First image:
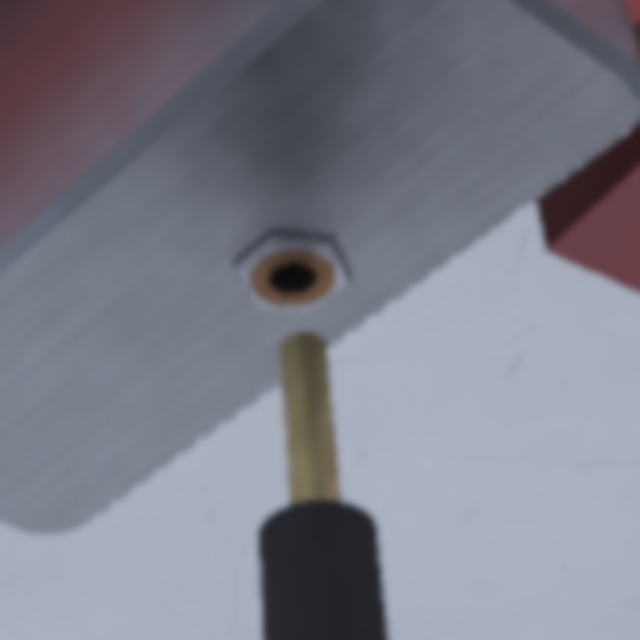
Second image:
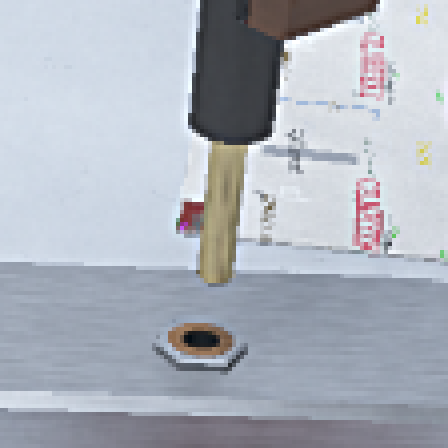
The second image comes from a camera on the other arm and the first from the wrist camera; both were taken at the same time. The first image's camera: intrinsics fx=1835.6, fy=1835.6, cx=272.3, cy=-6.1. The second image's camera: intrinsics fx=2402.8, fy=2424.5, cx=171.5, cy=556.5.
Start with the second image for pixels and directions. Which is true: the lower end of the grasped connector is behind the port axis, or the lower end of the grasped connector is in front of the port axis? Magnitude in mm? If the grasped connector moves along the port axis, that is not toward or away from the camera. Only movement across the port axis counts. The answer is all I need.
0 mm

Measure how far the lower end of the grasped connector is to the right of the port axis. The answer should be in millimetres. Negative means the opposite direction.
1

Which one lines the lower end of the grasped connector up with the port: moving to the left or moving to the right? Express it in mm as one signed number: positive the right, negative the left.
-1

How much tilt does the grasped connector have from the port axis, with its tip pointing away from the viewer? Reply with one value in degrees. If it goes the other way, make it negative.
0.4
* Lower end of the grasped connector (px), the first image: [302, 341]
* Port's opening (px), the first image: [292, 278]
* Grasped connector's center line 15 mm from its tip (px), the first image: [314, 499]
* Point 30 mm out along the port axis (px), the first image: [312, 594]
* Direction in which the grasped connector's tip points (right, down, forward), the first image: [-0.05, -0.65, 0.76]
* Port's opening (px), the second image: [200, 339]
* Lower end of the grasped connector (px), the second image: [214, 279]
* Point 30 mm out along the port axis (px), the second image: [225, 85]
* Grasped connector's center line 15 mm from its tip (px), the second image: [228, 152]
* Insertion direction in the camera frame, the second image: [-0.08, 0.82, 0.57]
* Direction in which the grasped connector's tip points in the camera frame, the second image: [-0.09, 0.81, 0.57]
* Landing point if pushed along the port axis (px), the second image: [208, 339]
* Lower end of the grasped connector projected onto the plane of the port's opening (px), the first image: [298, 272]

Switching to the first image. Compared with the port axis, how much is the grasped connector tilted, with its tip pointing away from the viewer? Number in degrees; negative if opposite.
0.0
